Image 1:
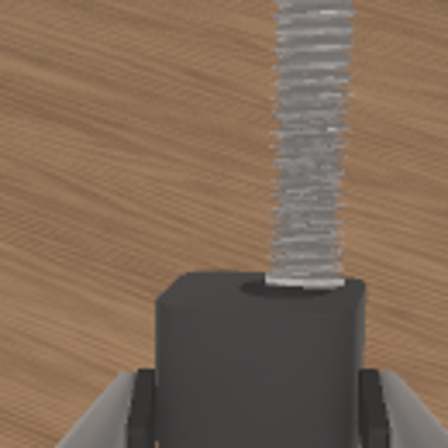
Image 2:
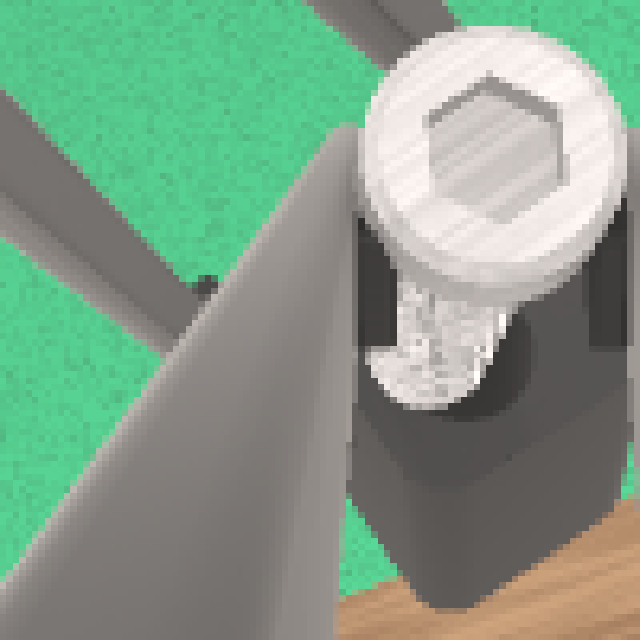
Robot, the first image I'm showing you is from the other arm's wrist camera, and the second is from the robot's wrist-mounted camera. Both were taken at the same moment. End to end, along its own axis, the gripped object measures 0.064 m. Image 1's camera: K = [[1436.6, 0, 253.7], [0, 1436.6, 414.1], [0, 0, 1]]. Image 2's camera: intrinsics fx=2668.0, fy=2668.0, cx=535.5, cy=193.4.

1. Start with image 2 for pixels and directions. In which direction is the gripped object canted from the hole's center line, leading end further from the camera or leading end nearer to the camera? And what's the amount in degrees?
Further, 7 degrees
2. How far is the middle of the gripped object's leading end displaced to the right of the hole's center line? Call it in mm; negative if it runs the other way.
-3
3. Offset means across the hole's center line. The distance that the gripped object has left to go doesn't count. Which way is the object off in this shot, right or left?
It's off to the left.
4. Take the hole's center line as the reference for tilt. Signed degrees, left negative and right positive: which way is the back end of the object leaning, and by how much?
+4°
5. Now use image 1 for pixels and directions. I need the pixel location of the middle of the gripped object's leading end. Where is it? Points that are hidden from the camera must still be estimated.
(304, 284)
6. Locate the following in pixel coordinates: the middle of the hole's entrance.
(285, 288)
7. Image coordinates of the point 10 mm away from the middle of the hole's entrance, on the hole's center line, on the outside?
(287, 206)
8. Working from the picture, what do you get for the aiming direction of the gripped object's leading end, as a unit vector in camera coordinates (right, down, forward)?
[-0.03, 0.99, 0.16]
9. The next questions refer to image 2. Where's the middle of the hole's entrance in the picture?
(464, 353)
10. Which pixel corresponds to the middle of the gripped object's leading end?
(426, 349)
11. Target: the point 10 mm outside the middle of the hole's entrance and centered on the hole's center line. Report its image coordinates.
(464, 315)
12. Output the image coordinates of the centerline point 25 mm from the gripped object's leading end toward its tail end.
(448, 286)
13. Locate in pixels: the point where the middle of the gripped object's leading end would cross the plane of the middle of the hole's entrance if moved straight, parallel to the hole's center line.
(427, 353)
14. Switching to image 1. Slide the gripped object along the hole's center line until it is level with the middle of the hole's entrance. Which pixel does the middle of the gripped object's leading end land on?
(304, 292)
